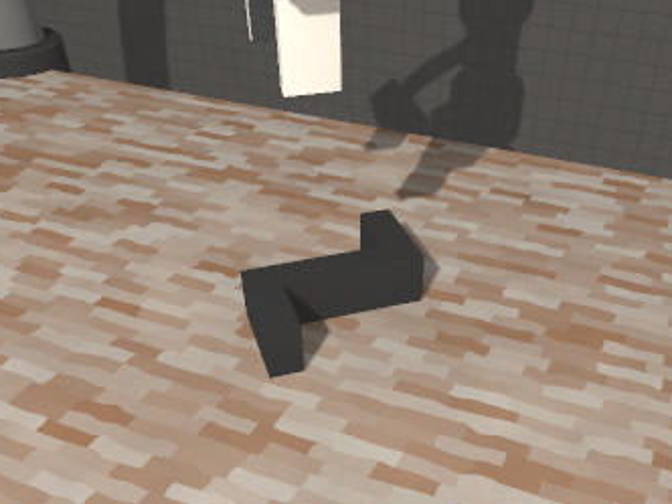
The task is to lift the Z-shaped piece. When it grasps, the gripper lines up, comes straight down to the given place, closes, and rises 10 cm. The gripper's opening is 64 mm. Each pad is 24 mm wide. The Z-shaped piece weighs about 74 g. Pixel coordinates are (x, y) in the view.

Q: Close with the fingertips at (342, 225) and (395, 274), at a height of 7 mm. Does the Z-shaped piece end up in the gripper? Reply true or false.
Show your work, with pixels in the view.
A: Way in: a finger hits the Z-shaped piece at (386, 245).
Answer: false
